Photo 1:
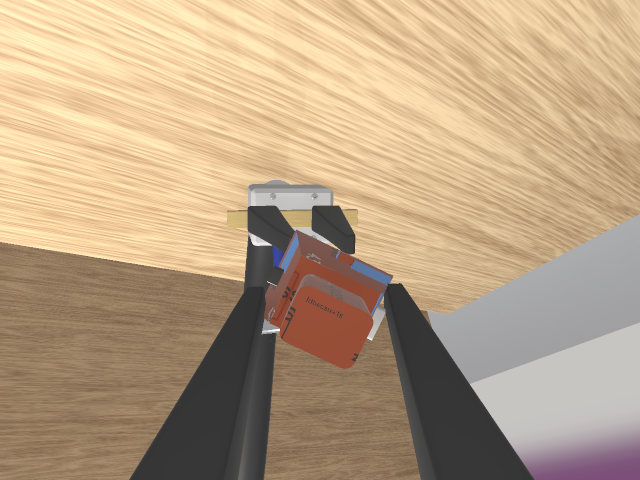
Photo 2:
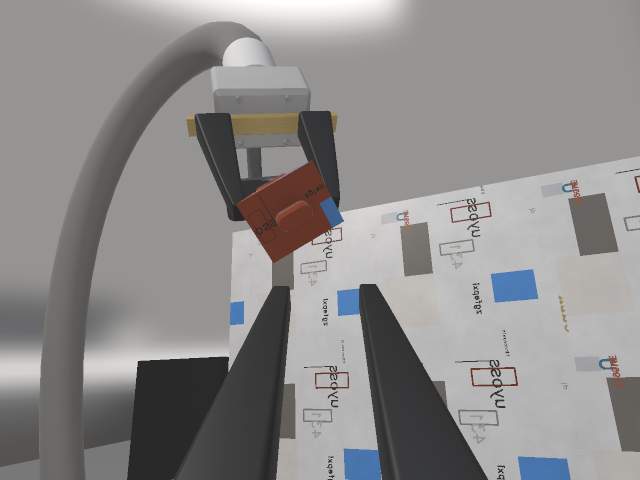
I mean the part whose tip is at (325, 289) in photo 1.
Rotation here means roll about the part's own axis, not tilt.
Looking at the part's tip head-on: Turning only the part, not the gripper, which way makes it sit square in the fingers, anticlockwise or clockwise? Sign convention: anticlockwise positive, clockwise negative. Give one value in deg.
-27

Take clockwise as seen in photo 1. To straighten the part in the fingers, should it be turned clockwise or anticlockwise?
Anticlockwise
